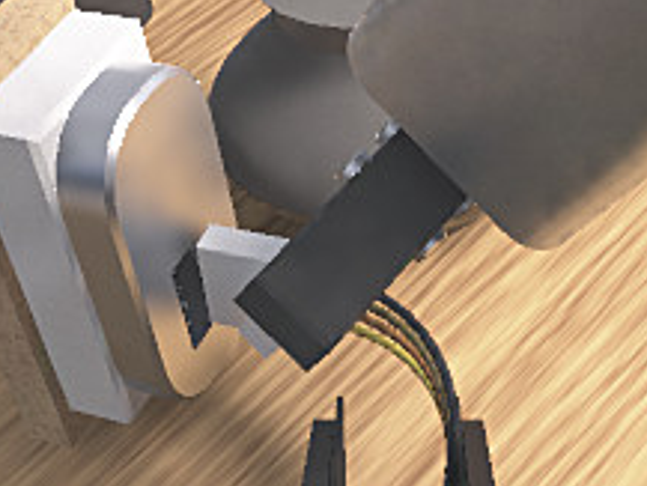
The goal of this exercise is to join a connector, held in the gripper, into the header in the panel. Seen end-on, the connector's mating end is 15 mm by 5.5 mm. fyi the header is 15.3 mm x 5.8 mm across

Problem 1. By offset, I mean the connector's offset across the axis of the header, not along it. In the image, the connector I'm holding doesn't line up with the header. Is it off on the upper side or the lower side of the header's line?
upper

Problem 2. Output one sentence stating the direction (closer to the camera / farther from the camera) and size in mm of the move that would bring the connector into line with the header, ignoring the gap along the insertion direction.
Move it 2 mm closer to the camera.

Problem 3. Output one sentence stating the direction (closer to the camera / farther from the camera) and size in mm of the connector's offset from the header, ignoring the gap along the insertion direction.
The connector is 2 mm farther from the camera.

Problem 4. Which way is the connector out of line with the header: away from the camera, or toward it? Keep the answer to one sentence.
It is out of line away from the camera.

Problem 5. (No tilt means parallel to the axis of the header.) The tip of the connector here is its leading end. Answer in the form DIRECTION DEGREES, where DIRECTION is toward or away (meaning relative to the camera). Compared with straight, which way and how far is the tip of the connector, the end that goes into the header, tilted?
toward 6

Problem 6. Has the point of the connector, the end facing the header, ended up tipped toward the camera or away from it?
Toward the camera
